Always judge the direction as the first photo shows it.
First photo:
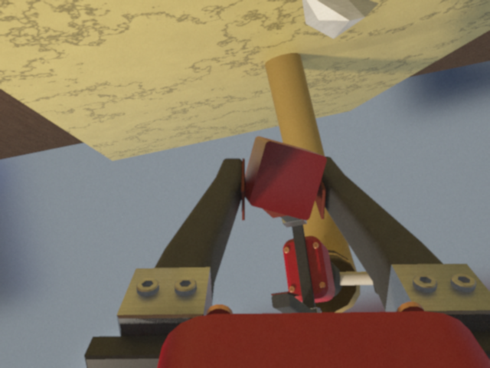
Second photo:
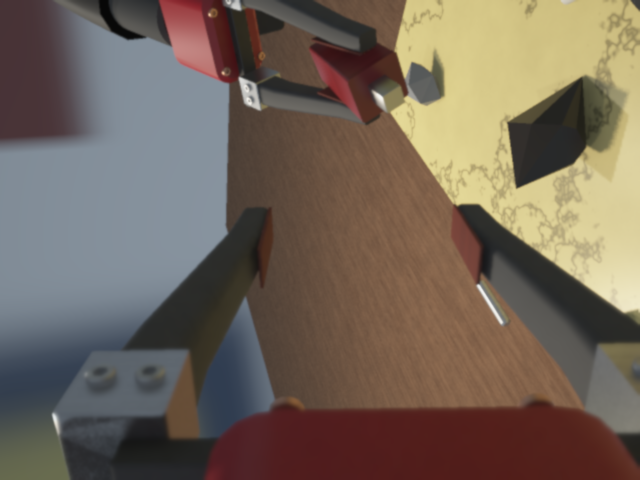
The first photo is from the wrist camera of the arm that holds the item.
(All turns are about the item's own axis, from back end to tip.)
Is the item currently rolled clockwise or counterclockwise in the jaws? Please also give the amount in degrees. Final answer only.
16° clockwise

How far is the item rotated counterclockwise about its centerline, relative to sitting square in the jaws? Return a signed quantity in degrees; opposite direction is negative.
-16

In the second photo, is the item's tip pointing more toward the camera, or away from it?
Toward
